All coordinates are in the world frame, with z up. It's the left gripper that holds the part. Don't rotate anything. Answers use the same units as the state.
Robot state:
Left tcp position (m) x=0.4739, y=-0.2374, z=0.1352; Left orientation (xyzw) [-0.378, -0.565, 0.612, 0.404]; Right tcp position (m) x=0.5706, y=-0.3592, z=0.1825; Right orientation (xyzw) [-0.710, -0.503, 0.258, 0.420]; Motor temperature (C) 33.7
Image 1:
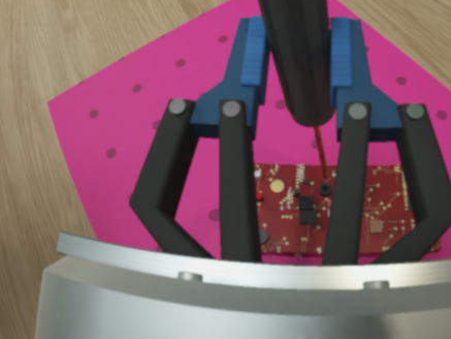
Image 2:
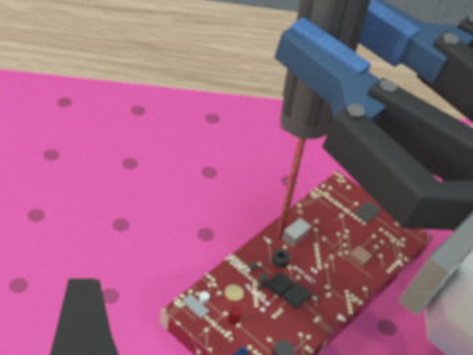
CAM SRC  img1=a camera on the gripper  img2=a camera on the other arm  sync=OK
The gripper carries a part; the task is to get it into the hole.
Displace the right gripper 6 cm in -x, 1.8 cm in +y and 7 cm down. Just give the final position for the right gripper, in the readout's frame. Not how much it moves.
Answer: x=0.5106, y=-0.3412, z=0.1125
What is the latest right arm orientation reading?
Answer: [-0.710, -0.503, 0.258, 0.420]
